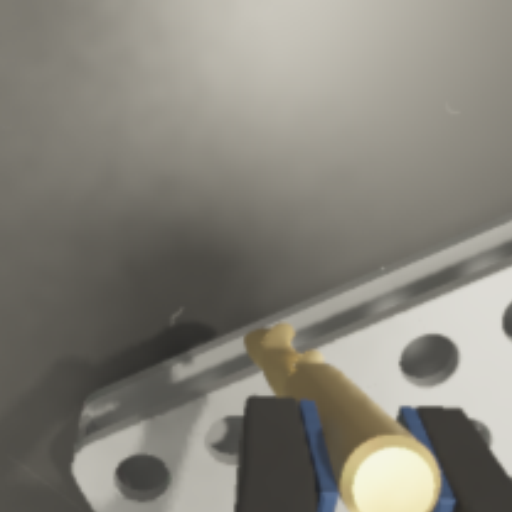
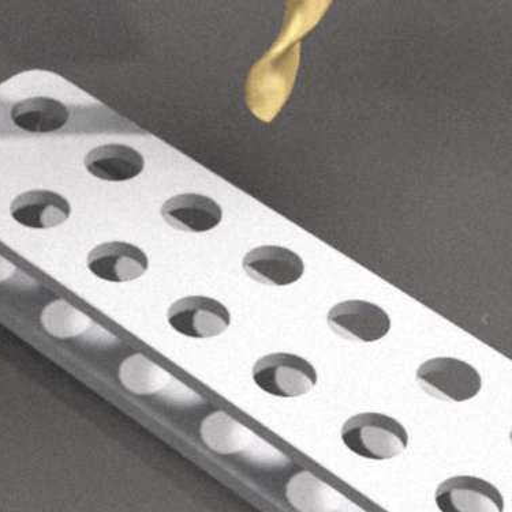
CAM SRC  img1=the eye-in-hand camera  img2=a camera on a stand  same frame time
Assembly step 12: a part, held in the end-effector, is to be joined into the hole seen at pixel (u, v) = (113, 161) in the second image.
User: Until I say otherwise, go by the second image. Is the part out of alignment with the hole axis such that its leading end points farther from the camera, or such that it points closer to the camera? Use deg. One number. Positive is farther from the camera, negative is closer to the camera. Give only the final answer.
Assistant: -6
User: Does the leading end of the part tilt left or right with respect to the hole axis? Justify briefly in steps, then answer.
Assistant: Leading end at (257,107)
30 mm back along its center line: (297,19)
If it were straight, that would be at (269,20)
The difference has a component of 28.3 px right
At about 3.77 px/mm, that's 28.3 / 3.77 = 7.5 mm
Its tail end leans asin(7.5 / 30) = 14° that way, so its leading end points left
=> Left
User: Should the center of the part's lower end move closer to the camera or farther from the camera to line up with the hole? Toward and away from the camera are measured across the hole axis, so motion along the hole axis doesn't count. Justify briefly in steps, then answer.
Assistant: The second image: leading end at (257,107), hole at (113,161)
The first image: leading end at (268,338), hole at (234,441)
Let g be the gap along the axis, d the offset away from the second image's camera, and s the offset to the right in the second image
s ≈ 38.0 mm
In the second image it looks 17.5 mm out along the axis: 0.77 g + 0.64 d - 0.02 s = 17.5
In the first image it looks -23.4 mm out along the axis: 0.56 g - 0.48 d - 0.68 s = -23.4
Solving: g = 14.2 mm, d = 11.5 mm
=> Closer
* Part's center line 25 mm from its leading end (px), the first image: (286,359)
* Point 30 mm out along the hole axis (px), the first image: (245,510)
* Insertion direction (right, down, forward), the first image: [-0.01, -0.34, 0.94]
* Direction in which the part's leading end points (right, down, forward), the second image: [-0.25, 0.73, 0.64]
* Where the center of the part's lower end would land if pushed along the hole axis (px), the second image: (252,147)
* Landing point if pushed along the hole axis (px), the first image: (261,314)
